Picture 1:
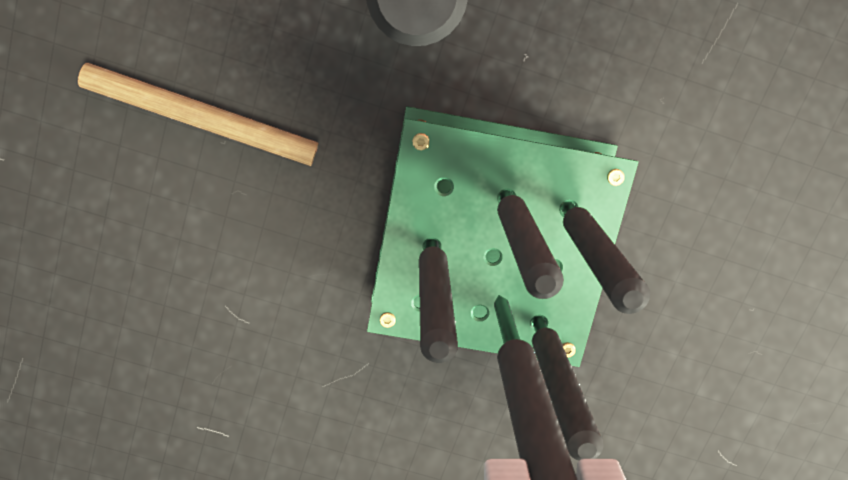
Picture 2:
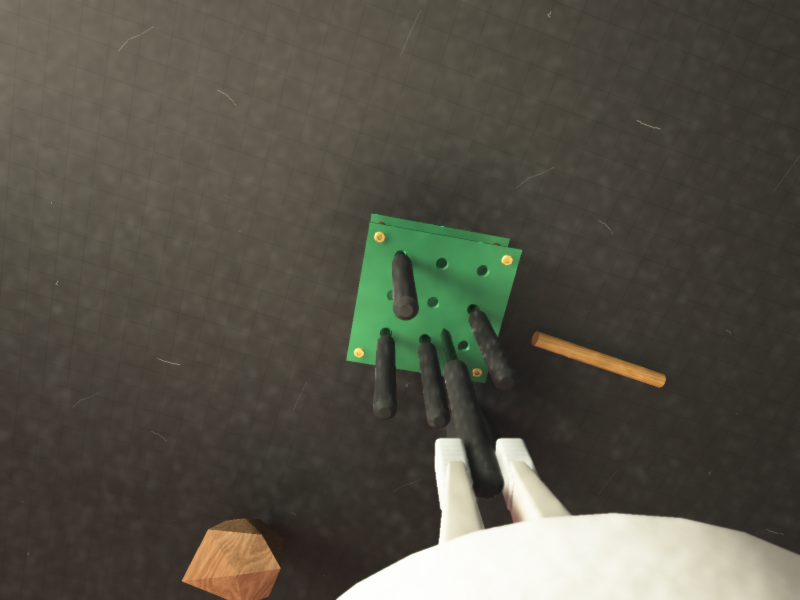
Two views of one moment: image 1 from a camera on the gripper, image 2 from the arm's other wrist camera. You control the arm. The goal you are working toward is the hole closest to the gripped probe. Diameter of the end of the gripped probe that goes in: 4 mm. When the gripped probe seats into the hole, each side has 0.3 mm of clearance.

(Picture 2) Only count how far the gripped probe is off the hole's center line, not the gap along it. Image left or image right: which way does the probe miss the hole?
Image right
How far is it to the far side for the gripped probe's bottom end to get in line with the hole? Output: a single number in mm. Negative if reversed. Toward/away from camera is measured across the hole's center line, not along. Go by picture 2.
-1
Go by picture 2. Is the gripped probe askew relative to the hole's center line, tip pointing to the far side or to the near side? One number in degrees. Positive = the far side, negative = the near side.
-0.8
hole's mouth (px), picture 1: (493, 257)
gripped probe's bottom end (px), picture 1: (499, 295)
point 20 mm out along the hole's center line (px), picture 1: (500, 281)
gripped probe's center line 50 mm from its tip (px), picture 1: (525, 390)
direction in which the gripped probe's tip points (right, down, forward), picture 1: [0.00, -0.31, 0.95]
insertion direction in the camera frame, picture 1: [0.00, -0.32, 0.95]
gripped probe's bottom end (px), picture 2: (443, 328)
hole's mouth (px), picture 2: (433, 302)
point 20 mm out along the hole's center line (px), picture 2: (437, 318)
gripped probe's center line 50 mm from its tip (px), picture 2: (461, 394)
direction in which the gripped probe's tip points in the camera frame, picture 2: [0.00, -0.34, 0.94]
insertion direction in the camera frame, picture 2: [0.00, -0.33, 0.94]
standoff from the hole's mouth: 30 mm
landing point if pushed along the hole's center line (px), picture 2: (436, 303)
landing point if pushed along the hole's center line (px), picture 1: (488, 256)
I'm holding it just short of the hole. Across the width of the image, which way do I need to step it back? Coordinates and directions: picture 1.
To the right.
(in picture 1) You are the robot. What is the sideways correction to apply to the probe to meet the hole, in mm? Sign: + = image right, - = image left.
+1 mm
